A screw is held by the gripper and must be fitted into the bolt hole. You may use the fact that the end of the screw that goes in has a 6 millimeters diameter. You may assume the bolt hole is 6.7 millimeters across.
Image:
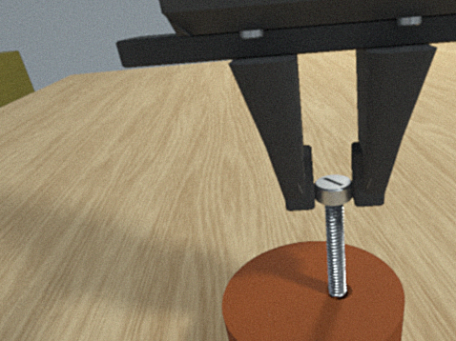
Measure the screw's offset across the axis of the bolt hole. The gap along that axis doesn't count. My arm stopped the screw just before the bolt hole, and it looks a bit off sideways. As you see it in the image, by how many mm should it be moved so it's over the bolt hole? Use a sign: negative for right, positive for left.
-1 mm

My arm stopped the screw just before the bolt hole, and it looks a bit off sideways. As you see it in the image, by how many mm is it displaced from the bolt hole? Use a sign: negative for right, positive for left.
+1 mm

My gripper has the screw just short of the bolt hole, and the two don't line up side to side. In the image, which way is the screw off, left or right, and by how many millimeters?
Left, 1 mm
